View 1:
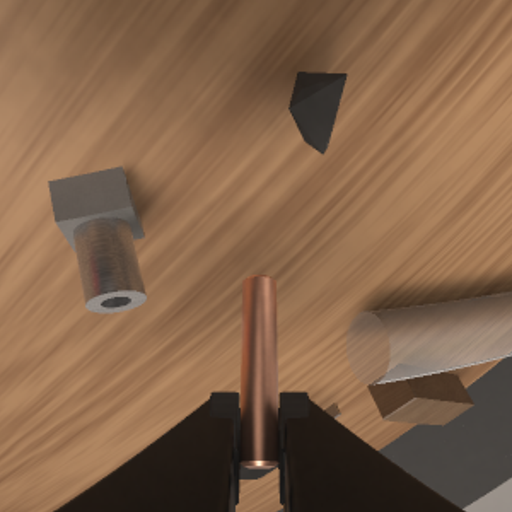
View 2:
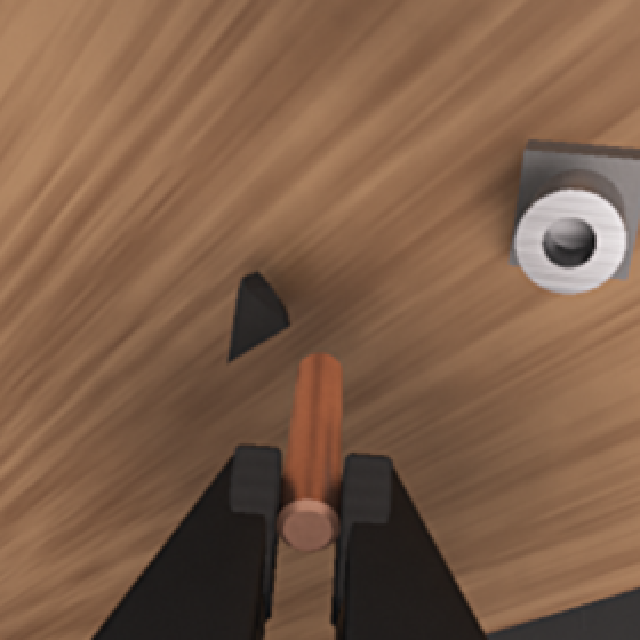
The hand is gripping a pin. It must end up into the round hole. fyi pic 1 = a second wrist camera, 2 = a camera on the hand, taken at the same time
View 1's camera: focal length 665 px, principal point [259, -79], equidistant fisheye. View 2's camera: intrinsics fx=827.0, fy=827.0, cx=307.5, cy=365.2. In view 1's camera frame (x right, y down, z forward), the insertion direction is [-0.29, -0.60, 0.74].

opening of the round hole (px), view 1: [116, 302]
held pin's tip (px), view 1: [259, 279]
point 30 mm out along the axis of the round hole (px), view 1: [143, 417]
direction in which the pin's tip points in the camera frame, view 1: [0.00, -0.60, 0.80]
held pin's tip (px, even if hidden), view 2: [320, 371]
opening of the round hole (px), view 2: [569, 243]
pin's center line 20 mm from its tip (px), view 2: [315, 436]
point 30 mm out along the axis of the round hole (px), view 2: [554, 302]
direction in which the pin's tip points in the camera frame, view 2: [0.05, -0.43, 0.90]
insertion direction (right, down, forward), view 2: [0.33, -0.35, 0.87]
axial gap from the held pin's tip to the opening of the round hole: 10.7 mm
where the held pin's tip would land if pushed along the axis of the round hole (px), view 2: [340, 348]
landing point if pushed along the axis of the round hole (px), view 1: [244, 236]
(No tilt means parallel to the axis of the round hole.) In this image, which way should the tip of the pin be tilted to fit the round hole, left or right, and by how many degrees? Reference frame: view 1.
Left, 17 degrees
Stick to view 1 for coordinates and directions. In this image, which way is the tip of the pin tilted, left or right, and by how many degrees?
Right, 17 degrees
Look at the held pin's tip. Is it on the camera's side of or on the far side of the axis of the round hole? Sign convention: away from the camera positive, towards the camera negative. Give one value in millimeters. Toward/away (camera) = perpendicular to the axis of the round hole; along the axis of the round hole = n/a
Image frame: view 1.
-23.4
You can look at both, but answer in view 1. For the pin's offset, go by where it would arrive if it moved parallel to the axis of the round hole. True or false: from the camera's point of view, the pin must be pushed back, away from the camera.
True
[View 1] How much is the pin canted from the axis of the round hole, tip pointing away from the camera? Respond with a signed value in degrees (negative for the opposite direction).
2
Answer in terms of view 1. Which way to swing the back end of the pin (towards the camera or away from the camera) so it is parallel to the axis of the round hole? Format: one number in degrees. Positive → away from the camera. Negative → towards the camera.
2
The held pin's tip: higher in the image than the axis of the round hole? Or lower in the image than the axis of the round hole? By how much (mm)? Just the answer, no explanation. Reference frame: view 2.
20.6 mm lower
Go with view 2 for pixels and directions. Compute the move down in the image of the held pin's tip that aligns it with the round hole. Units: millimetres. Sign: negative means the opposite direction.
-20.6
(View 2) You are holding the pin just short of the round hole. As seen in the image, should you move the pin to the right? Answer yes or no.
Yes
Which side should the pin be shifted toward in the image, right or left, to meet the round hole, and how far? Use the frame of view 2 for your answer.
Right, 34.2 mm
